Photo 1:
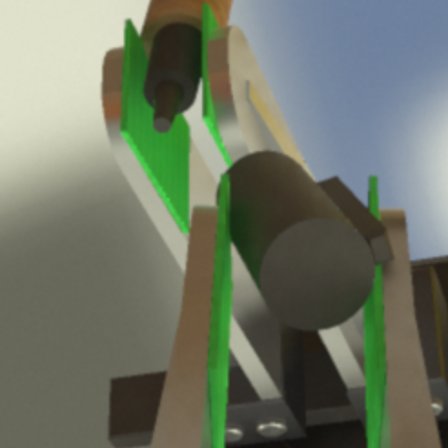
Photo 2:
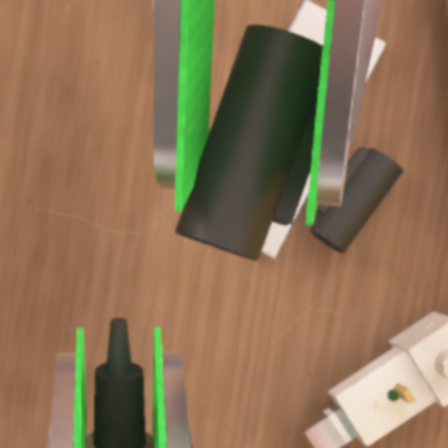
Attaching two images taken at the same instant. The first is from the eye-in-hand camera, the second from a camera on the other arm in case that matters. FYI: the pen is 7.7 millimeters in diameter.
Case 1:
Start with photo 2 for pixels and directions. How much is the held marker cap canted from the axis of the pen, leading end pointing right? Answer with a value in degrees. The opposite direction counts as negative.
-19
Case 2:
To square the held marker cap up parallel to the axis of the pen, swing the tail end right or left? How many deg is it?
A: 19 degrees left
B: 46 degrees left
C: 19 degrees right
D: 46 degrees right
A
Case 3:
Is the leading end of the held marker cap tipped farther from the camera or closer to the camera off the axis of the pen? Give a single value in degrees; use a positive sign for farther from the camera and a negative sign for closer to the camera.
-18
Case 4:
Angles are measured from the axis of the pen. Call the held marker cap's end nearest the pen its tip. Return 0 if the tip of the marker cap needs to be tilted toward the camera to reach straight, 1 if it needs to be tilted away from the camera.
1
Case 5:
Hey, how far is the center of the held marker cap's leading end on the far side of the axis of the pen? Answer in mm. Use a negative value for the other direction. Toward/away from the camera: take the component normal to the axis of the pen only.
-4.2
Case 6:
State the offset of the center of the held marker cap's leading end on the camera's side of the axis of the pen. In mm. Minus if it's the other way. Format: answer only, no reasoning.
4.2
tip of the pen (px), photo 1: (161, 125)
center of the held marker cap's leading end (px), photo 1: (263, 198)
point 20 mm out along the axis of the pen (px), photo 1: (138, 223)
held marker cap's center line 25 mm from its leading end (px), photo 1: (310, 265)
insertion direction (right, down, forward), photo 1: [0.09, -0.57, 0.81]
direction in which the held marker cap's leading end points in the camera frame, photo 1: [-0.17, -0.24, 0.96]
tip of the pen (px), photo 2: (118, 320)
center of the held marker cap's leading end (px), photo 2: (216, 247)
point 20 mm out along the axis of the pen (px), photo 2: (117, 181)
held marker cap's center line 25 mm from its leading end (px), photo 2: (280, 64)
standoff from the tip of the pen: 12.2 mm
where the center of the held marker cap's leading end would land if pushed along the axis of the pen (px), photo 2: (213, 333)
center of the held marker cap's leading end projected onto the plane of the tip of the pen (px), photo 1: (271, 139)
